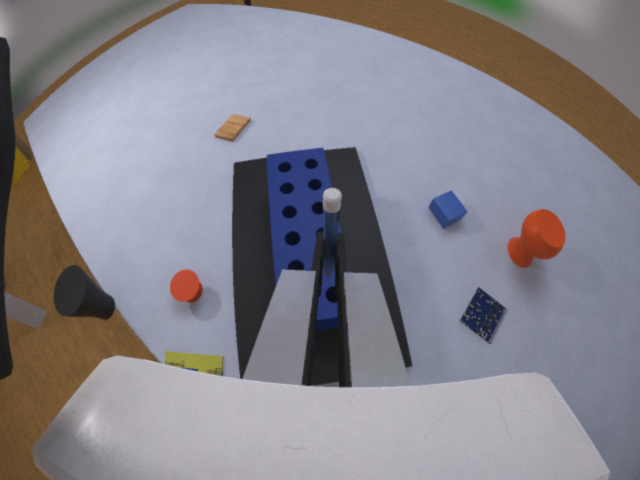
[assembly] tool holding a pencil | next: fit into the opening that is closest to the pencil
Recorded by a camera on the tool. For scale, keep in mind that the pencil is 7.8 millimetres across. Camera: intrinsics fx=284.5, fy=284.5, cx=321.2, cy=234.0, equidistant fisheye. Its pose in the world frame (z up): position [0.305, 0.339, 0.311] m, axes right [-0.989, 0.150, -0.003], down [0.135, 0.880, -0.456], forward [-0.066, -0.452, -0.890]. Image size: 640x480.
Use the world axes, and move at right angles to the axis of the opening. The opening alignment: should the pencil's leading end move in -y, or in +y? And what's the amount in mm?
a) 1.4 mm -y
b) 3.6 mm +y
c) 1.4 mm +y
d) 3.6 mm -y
c
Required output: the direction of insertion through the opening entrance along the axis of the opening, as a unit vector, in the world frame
[0.00, 0.00, -1.00]
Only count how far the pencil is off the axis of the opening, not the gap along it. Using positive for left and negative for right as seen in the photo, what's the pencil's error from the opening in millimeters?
+5.8 mm
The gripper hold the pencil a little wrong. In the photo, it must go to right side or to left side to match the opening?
Right side
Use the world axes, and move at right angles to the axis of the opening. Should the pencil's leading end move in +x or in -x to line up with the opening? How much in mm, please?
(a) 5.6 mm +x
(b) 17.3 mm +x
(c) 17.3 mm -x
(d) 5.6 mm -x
d
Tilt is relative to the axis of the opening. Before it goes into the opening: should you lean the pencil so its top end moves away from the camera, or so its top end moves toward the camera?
toward
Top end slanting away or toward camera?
away
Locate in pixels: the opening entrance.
(334, 294)
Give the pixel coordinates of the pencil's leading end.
(328, 278)
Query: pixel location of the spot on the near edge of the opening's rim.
(333, 302)
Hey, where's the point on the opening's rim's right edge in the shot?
(342, 295)
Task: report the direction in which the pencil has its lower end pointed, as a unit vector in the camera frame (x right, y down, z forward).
[0.00, 0.50, 0.87]
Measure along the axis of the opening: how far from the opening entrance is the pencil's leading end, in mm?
Hard to tell at this size: about 23 to 49 mm. A closer look would settle it.
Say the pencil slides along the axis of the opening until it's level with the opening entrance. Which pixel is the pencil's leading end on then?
(327, 293)
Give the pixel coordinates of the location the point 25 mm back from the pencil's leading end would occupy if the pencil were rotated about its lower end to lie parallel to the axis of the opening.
(329, 265)
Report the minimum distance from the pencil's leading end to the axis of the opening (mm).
5.8
